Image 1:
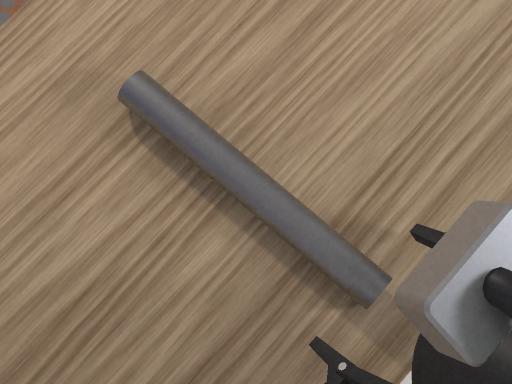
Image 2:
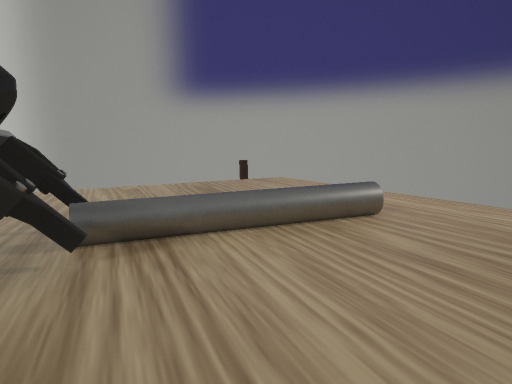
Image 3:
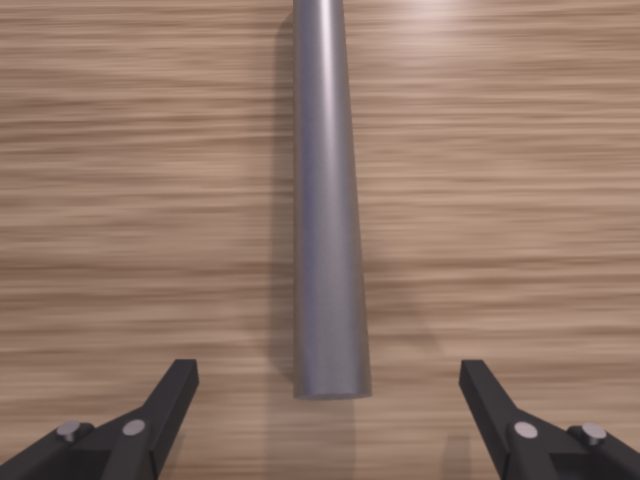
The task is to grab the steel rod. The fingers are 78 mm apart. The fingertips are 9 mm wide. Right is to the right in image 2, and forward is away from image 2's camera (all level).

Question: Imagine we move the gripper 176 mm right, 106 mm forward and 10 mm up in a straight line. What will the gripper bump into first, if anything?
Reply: The steel rod
